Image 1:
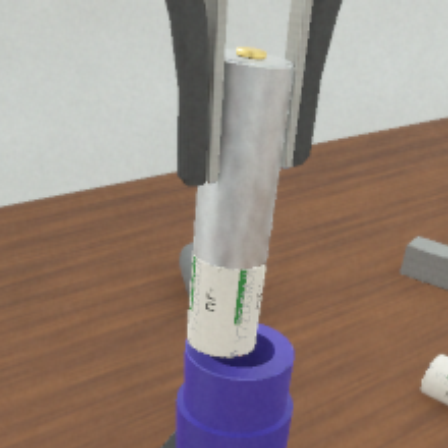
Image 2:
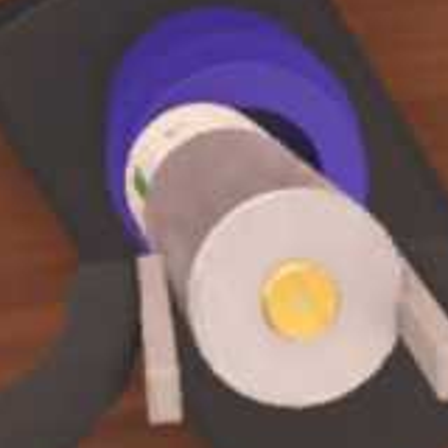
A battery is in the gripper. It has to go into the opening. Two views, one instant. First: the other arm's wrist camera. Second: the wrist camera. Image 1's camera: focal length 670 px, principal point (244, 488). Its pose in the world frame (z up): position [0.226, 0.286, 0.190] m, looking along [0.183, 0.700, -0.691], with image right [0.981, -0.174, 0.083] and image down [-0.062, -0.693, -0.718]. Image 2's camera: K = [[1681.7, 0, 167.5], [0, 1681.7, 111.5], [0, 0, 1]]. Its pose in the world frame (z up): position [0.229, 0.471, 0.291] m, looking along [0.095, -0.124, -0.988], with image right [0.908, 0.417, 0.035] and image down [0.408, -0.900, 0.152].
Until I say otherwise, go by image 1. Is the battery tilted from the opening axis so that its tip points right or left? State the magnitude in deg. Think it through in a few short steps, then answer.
Tip at (220, 341)
50 mm back along its center line: (242, 136)
If it were straight, that would be at (234, 140)
The difference has a component of 7.4 px right
At about 4.58 px/mm, that's 7.4 / 4.58 = 1.6 mm
Its rear end leans asin(1.6 / 50) = 2° that way, so its tip points left
Answer: Left, 2°
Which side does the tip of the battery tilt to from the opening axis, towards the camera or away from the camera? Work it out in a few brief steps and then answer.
Tip at (220, 341)
50 mm back along its center line: (242, 136)
If it were straight, that would be at (234, 140)
The difference has a component of 5.2 px away from the camera
At about 1.44 px/mm, that's 5.2 / 1.44 = 3.6 mm
Its rear end leans asin(3.6 / 50) = 4° that way, so its tip points towards the camera
Answer: Towards
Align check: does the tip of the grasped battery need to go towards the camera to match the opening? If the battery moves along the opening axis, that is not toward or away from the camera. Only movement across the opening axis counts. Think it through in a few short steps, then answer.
Image 1: tip at (220, 341), opening at (240, 347)
Image 2: tip at (201, 179), opening at (245, 185)
Let g be the gap along the axis, d the offset away from image 1's camera, and s the offset to the right in image 1
s ≈ -5.3 mm
In image 1 it looks 1.2 mm out along the axis: 0.85 g + 0.53 d + 0.01 s = 1.2
In image 2 it looks -4.7 mm across the axis (right is positive): 0.85 d + 0.52 s = -4.7
Solving: g = 2.9 mm, d = -2.3 mm
Answer: No
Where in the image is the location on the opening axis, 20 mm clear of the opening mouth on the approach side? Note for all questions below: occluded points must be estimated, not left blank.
(246, 279)
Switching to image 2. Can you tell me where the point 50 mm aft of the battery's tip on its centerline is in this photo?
(269, 262)
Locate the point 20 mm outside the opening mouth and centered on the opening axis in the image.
(260, 220)
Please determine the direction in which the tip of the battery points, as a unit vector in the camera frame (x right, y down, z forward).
[-0.10, -0.11, 0.99]
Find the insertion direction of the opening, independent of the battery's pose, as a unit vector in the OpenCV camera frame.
[-0.03, -0.15, 0.99]
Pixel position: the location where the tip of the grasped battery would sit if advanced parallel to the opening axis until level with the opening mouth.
(200, 174)
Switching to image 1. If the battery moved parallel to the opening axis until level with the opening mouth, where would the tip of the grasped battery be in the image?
(220, 350)
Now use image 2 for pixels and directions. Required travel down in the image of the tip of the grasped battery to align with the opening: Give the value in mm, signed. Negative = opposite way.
1.4
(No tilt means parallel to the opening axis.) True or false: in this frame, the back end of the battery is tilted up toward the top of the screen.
True
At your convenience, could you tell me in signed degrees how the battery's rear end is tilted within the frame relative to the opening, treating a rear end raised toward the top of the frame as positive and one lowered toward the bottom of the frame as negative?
+2°
